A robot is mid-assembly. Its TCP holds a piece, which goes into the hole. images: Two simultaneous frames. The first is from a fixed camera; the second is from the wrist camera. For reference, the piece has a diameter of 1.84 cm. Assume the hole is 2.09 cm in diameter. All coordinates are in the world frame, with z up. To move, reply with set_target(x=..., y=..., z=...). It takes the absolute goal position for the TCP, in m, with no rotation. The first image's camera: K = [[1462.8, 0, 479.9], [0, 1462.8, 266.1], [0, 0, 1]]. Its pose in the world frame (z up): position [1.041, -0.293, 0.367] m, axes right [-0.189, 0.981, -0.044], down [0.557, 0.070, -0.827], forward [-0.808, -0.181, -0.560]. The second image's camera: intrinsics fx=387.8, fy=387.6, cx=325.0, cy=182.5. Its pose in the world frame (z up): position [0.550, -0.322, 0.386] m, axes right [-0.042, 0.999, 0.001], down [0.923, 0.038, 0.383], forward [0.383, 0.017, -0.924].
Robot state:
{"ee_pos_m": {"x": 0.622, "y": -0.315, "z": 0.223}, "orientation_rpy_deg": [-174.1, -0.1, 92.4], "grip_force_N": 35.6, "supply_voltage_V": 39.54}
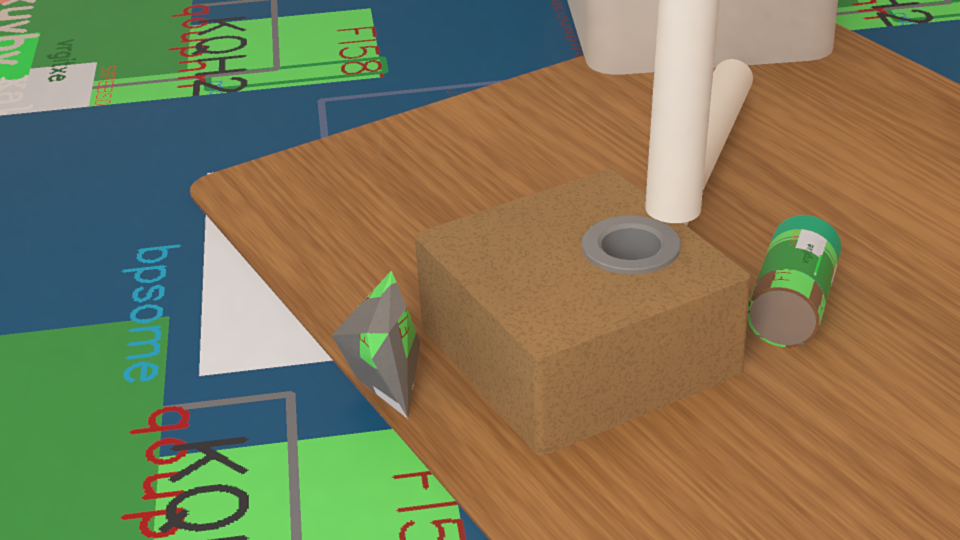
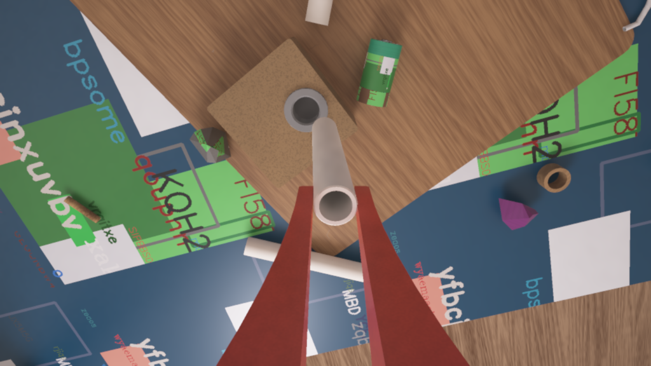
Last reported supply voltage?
39.54 V
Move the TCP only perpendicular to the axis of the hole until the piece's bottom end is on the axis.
set_target(x=0.613, y=-0.330, z=0.223)
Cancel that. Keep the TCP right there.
set_target(x=0.622, y=-0.315, z=0.223)
